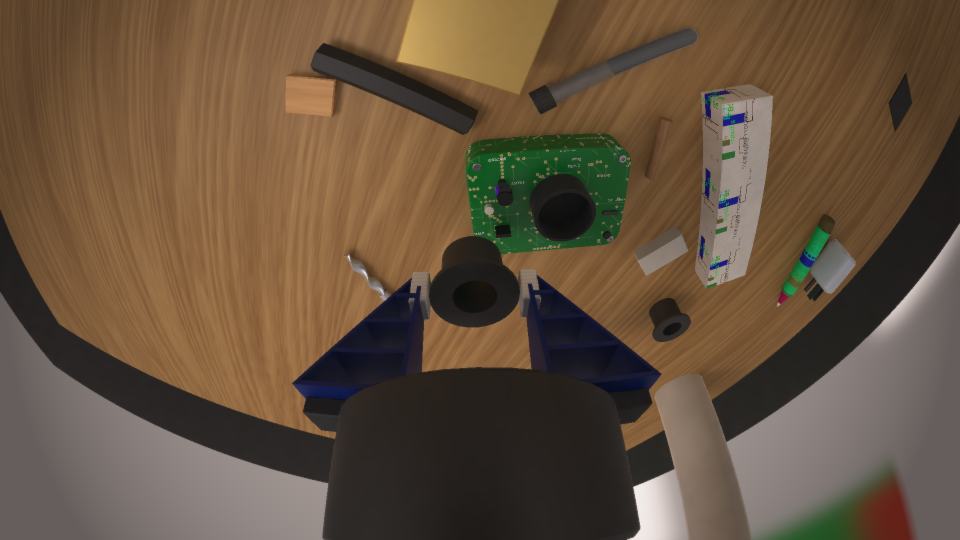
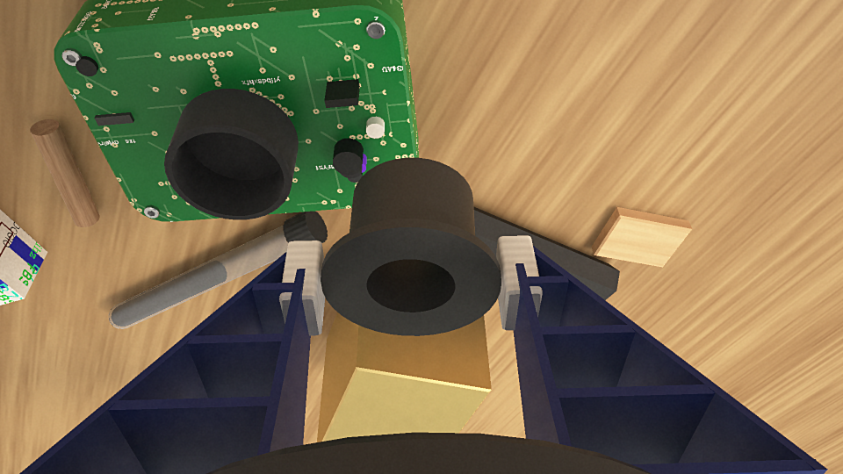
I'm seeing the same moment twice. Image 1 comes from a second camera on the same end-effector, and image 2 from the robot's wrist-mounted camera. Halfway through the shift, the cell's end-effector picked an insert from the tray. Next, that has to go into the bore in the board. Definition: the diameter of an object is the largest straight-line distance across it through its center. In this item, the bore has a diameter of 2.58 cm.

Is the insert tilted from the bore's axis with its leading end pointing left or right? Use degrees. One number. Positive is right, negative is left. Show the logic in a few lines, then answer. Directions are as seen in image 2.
Leading end at (413, 201)
20 mm back along its center line: (411, 278)
If it were straight, that would be at (414, 274)
The difference has a component of 1.5 px left
At about 5.25 px/mm, that's 1.5 / 5.25 = 0.3 mm
Its back end leans asin(0.3 / 20) = 1° that way, so its leading end points right
So: +1

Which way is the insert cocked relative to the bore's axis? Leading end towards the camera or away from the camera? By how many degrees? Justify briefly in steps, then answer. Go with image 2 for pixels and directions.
If it were straight, the insert would be seen about 43° from end-on
It's seen about 46° from end-on
Its back end leans 46 - 43 = 3° away from the camera, so its leading end points towards the camera
So: 3° towards

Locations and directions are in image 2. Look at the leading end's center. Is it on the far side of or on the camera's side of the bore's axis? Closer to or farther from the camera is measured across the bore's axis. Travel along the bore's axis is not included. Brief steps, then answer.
Image 2: leading end at (413, 201), bore at (228, 176)
Image 1: leading end at (471, 260), bore at (565, 217)
Let g be the gap along the axis, d the offset away from image 2's camera, and s the offset to the right in image 2
s ≈ 40.6 mm
In image 2 it looks -5.2 mm out along the axis: 0.68 g + 0.72 d - 0.13 s = -5.2
In image 1 it looks 2.0 mm out along the axis: 0.61 g - 0.62 d - 0.5 s = 2.0
Solving: g = 18.7 mm, d = -17.6 mm
So: camera's side

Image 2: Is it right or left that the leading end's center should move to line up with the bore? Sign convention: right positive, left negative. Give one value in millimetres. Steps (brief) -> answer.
Leading end at (413, 201), bore at (228, 176)
Gap along the axis ≈ 18.9 mm
Pushed straight in, it lands at (412, 145)
Its miss has a component of 177.8 px right
Scale that way ≈ 4.38 px/mm
Offset = 177.8 / 4.38 = 40.6 mm
So: -40.6
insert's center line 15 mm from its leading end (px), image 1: (473, 284)
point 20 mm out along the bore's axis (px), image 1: (576, 244)
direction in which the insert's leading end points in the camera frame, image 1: [-0.07, -0.63, 0.77]
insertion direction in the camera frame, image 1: [-0.04, -0.68, 0.73]
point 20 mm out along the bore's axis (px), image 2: (211, 237)
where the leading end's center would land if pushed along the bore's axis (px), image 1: (470, 233)

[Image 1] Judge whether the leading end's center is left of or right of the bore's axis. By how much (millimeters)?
44.2 mm left

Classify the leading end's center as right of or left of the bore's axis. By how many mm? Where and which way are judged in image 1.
44.2 mm left
